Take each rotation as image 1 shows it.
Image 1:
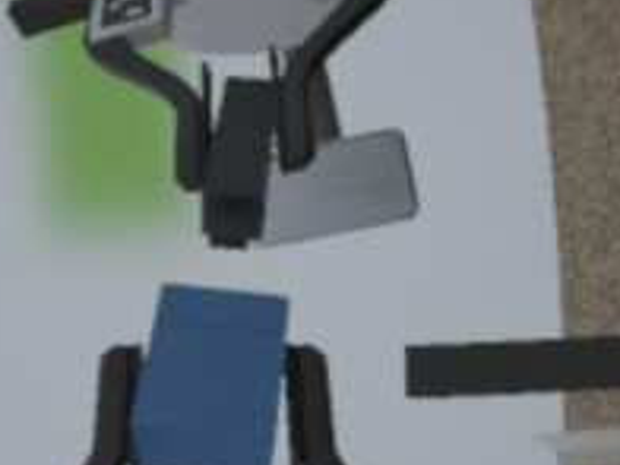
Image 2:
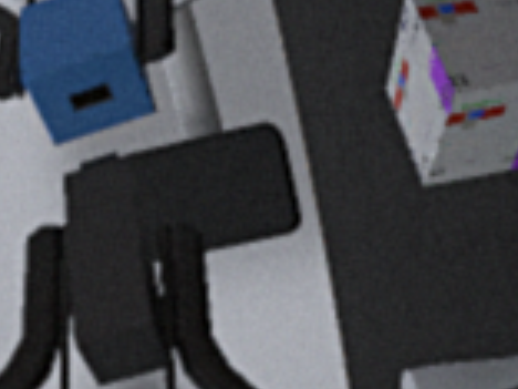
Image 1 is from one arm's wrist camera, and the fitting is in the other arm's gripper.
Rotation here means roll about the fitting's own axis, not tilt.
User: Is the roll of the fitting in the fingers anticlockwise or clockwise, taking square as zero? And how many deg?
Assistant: 18° clockwise
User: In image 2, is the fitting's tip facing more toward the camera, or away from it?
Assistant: Away
